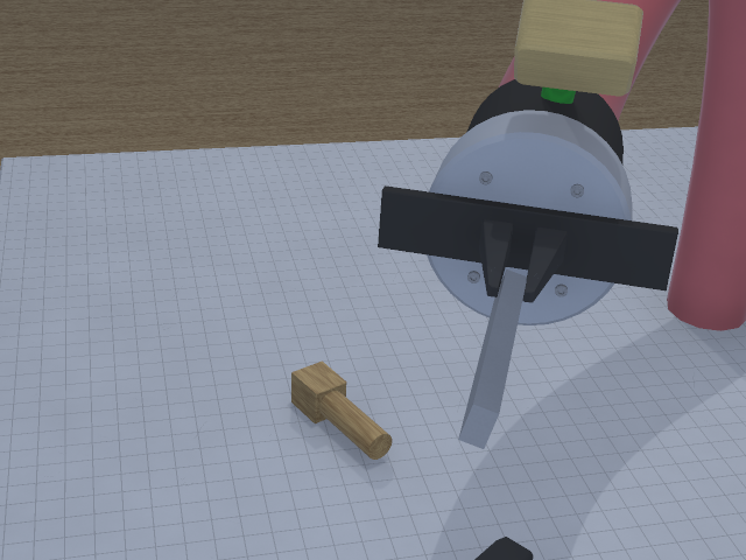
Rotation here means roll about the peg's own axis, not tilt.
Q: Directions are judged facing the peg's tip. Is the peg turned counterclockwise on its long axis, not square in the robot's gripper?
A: No
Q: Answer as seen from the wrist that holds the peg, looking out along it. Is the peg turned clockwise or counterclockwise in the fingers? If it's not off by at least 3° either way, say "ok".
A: Counterclockwise
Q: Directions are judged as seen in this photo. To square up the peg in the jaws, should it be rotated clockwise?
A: No
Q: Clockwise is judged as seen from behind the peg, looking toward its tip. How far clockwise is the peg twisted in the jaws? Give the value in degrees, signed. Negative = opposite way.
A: -13
